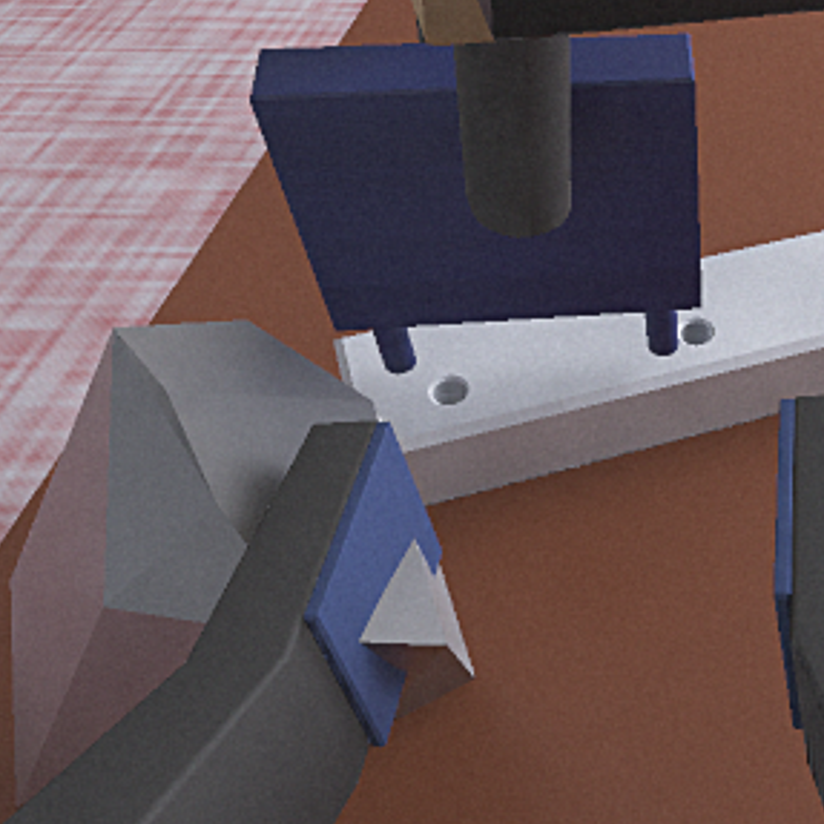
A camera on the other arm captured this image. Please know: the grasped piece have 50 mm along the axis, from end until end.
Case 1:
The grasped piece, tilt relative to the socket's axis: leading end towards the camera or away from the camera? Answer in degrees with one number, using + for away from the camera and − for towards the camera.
+1.3

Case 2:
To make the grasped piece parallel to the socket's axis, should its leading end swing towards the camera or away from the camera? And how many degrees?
Towards, 1.3 degrees

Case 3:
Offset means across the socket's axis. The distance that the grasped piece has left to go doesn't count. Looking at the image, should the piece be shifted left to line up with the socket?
No

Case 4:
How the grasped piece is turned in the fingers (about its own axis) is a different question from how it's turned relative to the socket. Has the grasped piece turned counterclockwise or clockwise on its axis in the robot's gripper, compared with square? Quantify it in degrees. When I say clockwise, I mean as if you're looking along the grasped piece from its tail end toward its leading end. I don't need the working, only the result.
Clockwise, 14.1 degrees

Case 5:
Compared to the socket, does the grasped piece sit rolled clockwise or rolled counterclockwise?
Clockwise

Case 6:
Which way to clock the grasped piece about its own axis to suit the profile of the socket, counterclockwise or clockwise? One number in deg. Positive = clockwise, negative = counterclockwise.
-14.1
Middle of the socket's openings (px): (575, 360)
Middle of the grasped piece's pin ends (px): (533, 356)
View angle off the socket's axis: 42.2 degrees
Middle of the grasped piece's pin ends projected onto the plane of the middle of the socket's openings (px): (536, 371)
